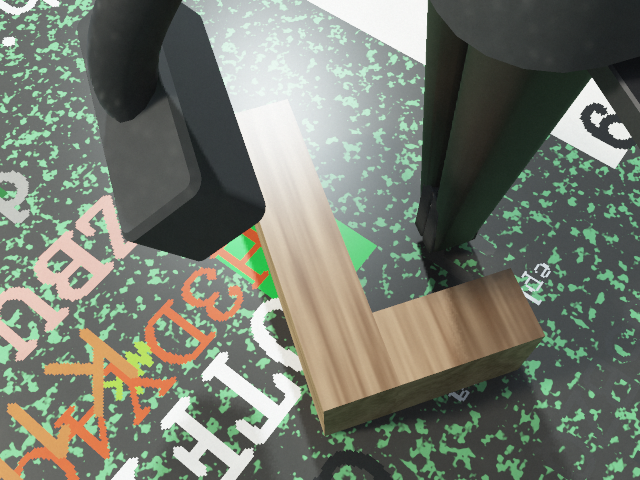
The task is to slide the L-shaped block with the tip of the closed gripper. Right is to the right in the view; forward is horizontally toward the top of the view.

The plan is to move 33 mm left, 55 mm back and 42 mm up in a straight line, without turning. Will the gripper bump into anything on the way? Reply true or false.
true
